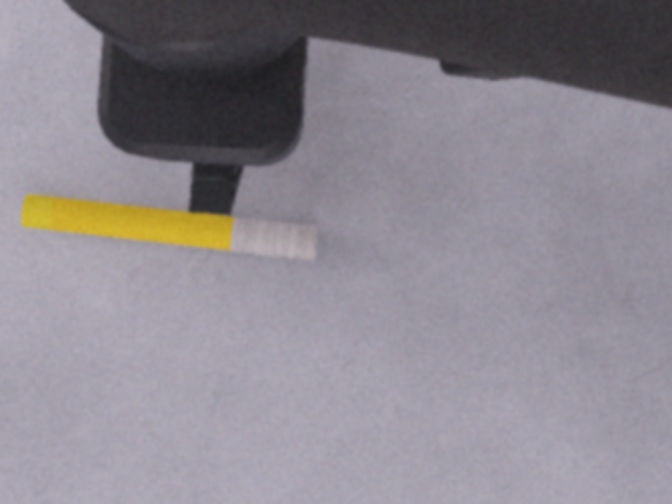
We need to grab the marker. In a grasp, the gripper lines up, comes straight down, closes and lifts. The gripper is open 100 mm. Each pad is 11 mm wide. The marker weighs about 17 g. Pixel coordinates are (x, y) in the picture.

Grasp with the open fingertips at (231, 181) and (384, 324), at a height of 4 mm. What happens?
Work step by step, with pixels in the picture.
Way in: clear.
The fingers overlap it by 13 mm from their tips.
They meet a corner or a slope.
That's too steep for friction to hold.
Answer: It slips out as the fingers close.
